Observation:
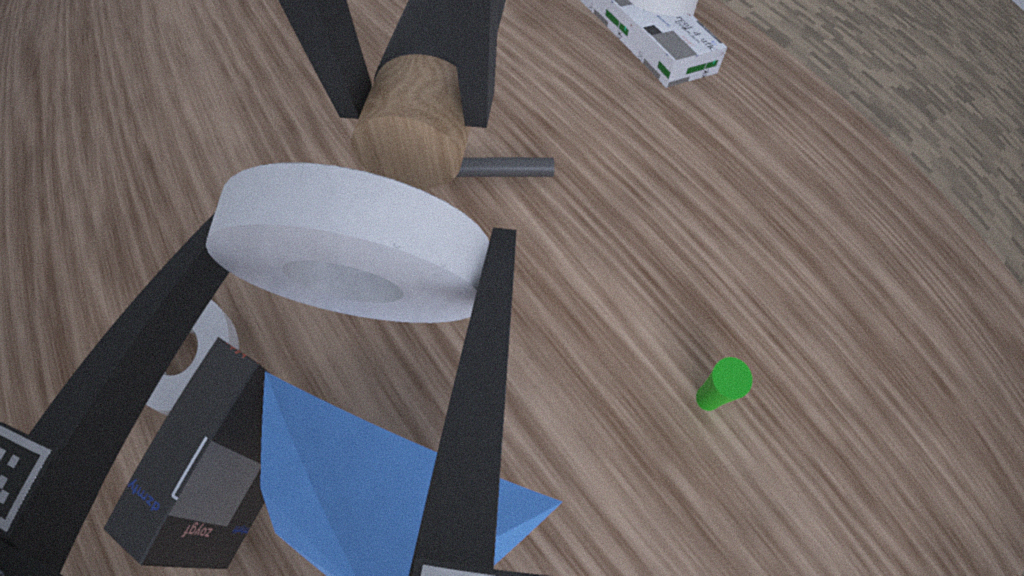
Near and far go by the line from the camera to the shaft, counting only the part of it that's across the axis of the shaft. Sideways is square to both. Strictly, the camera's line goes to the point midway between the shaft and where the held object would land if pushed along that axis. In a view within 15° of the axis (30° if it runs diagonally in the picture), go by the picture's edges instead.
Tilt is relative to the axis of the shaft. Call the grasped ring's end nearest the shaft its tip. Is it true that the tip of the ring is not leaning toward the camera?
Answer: No
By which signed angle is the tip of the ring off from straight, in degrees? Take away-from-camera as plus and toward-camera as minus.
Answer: -7°
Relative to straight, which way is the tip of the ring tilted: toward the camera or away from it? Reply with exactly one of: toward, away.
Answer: toward
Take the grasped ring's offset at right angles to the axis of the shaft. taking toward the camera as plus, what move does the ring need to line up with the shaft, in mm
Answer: +6.1 mm
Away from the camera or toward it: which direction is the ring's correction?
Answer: Toward the camera.
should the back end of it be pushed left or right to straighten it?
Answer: left
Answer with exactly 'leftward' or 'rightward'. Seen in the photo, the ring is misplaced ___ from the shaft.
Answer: leftward
